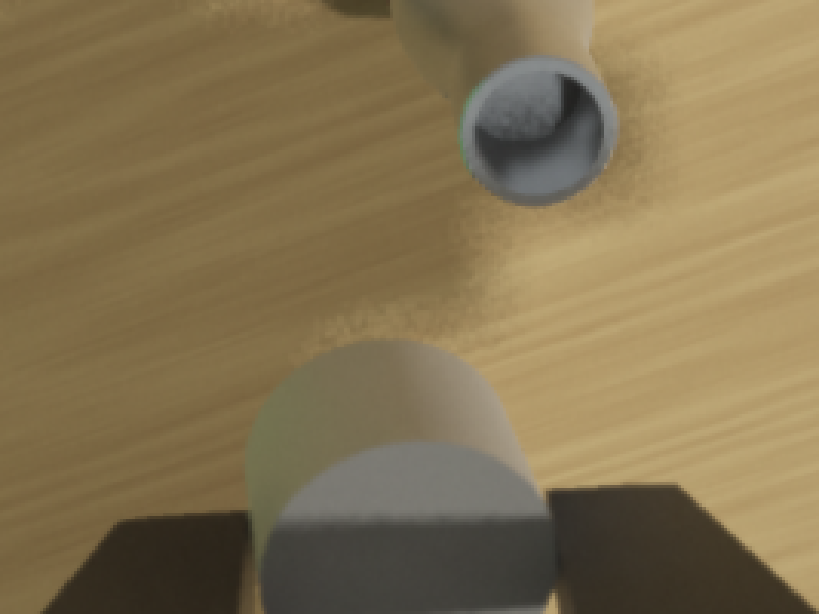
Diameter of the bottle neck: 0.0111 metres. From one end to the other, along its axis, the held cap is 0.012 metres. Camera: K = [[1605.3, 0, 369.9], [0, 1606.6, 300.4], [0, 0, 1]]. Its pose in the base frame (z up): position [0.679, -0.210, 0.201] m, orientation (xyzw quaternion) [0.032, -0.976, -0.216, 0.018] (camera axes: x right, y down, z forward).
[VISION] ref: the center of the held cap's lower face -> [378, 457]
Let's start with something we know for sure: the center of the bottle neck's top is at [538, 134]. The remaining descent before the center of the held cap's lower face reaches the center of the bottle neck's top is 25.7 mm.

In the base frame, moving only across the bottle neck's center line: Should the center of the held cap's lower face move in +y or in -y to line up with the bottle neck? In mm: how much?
-y, 11 mm

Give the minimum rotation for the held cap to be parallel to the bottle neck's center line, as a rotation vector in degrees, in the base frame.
[-1, 6, 0]

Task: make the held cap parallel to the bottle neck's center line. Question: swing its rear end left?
yes

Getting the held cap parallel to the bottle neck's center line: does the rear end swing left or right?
left

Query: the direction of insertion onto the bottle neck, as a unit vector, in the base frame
[0.00, 0.00, -1.00]

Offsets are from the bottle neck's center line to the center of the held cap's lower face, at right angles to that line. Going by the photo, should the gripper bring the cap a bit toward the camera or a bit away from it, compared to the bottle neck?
A bit toward the camera, 8 mm.

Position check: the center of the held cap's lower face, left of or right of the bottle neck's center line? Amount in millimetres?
left, 14 mm

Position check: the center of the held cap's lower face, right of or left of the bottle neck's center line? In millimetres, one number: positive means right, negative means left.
-14

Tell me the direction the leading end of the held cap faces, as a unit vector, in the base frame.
[0.11, 0.01, -0.99]
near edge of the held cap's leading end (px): [353, 340]
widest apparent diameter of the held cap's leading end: 268 px
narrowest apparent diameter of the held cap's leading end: 229 px
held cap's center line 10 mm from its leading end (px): [405, 553]
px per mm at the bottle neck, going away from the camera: 13.6
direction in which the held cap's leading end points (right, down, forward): [-0.13, -0.41, 0.90]
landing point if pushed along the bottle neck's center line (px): [369, 275]
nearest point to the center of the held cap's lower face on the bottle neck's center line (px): [592, 287]
